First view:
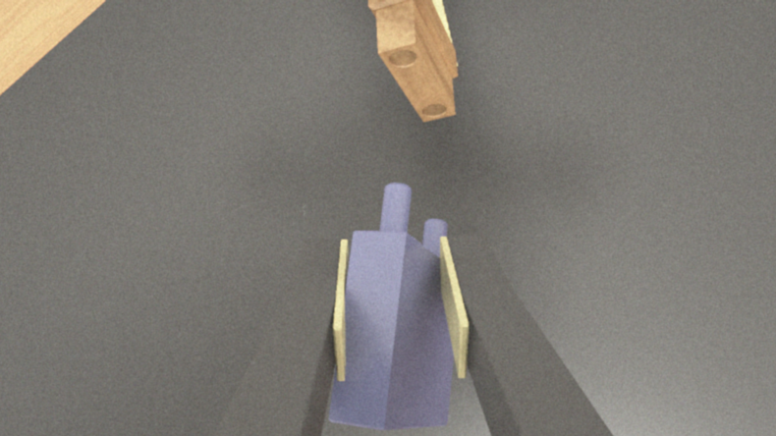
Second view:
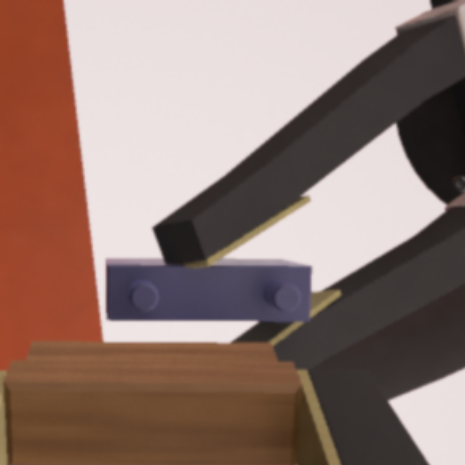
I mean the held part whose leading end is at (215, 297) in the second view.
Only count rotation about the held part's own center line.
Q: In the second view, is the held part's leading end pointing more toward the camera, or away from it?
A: toward

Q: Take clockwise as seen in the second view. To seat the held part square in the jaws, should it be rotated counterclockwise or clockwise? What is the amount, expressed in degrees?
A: counterclockwise, 21.8°

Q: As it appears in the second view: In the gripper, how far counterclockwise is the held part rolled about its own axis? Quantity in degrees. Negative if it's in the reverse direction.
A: -21.8

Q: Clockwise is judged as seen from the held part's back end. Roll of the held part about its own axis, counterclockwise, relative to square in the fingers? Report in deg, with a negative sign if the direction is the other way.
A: 21.8
